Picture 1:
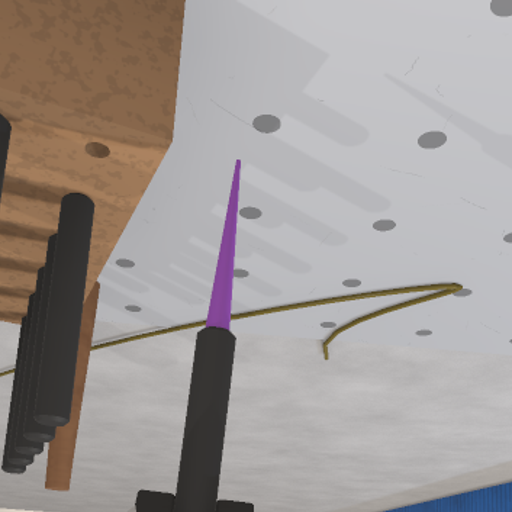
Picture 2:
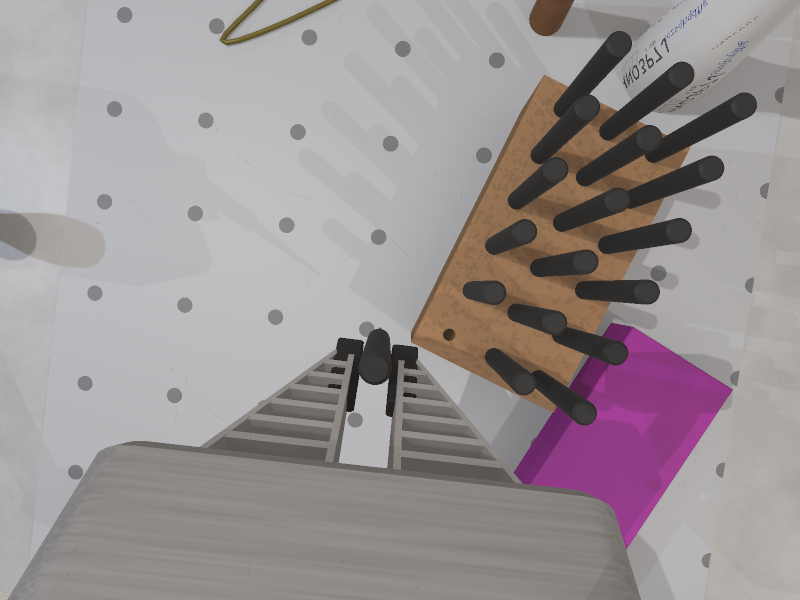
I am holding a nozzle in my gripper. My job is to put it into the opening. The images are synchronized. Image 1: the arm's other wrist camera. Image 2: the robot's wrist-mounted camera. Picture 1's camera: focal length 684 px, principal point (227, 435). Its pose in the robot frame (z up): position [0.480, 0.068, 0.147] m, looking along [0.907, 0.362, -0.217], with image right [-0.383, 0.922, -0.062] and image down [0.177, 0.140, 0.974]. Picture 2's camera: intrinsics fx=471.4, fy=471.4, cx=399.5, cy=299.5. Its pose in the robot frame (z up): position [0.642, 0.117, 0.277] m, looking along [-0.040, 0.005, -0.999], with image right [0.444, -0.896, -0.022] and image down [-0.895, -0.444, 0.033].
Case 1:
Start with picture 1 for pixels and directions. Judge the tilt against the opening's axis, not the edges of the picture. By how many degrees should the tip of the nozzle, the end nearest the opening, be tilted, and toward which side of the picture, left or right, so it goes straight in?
3° to the left

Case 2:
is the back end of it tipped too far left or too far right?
left
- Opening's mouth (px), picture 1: (97, 150)
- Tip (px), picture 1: (238, 160)
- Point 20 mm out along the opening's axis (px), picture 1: (88, 226)
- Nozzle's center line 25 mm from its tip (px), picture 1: (226, 256)
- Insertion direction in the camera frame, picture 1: [0.06, -0.97, 0.22]
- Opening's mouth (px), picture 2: (449, 334)
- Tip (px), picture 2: (380, 328)
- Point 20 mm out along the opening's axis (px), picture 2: (452, 339)
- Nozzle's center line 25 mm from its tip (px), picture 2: (379, 334)
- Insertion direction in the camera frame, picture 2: [0.02, -0.03, 1.00]
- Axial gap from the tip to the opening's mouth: 0.2 mm
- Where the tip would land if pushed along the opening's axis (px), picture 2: (380, 328)
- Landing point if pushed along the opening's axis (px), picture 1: (238, 160)

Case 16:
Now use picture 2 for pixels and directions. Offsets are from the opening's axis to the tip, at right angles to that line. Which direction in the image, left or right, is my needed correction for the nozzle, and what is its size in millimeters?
Right, 33.7 mm

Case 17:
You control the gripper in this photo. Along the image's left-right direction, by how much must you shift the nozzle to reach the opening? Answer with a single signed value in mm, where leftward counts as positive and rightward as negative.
-33.7 mm

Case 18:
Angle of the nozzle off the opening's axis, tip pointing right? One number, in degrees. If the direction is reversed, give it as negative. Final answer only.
-3

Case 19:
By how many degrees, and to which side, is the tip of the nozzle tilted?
3° to the left

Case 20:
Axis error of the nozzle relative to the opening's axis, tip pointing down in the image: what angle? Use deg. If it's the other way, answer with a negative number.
0

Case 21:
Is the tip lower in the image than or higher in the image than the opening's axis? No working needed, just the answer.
Higher

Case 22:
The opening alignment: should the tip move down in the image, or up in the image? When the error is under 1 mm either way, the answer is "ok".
Down
